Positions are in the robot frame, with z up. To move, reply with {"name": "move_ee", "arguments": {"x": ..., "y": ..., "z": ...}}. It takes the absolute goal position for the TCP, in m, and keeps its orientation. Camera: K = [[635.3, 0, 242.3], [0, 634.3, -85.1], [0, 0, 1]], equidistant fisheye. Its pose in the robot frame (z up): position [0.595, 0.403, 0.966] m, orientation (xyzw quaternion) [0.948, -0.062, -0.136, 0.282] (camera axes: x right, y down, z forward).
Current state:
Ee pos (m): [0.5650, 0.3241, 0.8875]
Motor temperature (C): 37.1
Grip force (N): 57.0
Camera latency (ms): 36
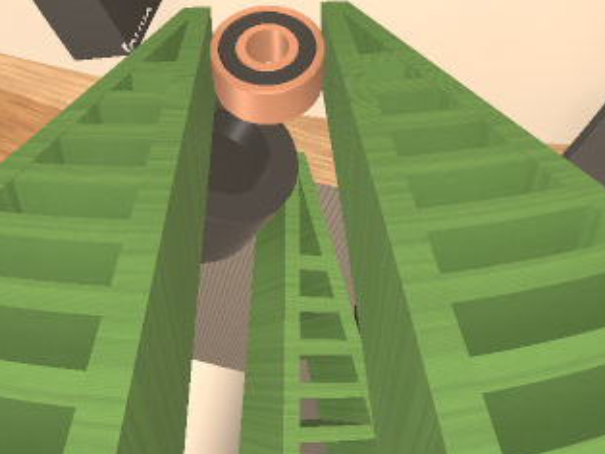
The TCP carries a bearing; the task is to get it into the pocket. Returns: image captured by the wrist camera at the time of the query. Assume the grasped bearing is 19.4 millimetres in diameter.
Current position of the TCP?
[0.5650, 0.3241, 0.8875]

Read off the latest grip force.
57.0 N

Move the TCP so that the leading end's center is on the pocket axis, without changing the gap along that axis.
{"name": "move_ee", "arguments": {"x": 0.5643, "y": 0.3246, "z": 0.8913}}

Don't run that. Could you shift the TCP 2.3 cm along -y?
{"name": "move_ee", "arguments": {"x": 0.5650, "y": 0.3011, "z": 0.8875}}
